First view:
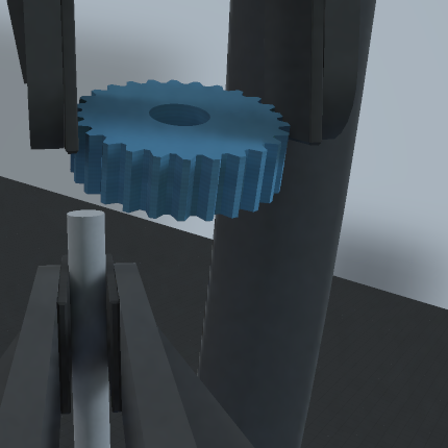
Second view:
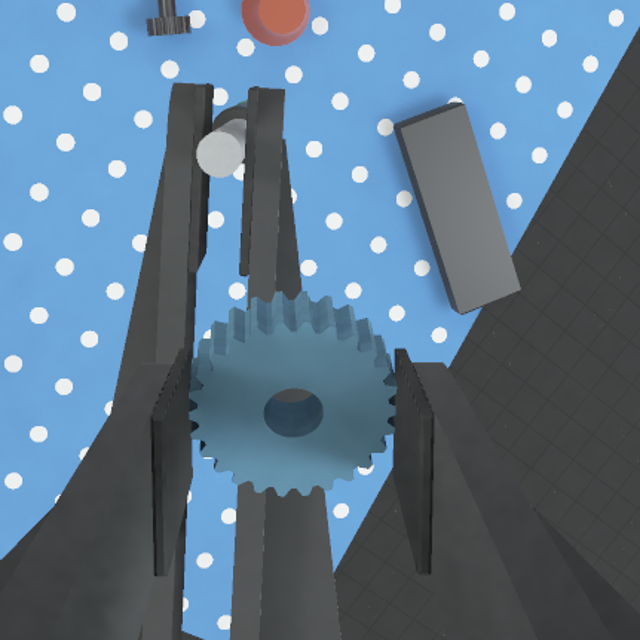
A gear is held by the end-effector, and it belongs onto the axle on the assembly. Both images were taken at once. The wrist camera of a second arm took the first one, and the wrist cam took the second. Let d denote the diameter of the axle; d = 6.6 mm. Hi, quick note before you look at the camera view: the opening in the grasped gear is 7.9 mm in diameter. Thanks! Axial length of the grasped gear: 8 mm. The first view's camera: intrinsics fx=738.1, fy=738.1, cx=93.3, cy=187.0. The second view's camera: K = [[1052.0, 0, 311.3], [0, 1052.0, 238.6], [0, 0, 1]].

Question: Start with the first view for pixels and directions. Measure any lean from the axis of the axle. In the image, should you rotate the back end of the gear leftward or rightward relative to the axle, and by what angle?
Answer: Leftward, 4°

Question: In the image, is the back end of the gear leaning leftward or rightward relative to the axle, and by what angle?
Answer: Rightward, 4°

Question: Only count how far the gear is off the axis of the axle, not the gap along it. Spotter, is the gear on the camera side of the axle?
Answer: Yes

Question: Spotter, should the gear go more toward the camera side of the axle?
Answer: No

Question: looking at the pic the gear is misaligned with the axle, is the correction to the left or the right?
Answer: to the left

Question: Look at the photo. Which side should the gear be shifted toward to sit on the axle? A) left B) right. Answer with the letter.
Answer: A

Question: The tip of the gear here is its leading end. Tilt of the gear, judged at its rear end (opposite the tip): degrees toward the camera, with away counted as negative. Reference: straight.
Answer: 18°
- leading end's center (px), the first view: x=174, y=170
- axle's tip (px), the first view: x=85, y=213
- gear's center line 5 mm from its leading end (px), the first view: x=177, y=135
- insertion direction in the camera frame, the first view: [0.03, 0.99, 0.15]
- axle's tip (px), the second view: x=219, y=154
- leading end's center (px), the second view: x=291, y=378
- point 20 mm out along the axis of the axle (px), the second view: x=208, y=165
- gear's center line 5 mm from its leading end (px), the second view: x=292, y=400
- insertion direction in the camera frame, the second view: [-0.02, -0.15, 0.99]
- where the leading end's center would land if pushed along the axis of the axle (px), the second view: x=291, y=357
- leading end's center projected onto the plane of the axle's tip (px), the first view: x=175, y=251
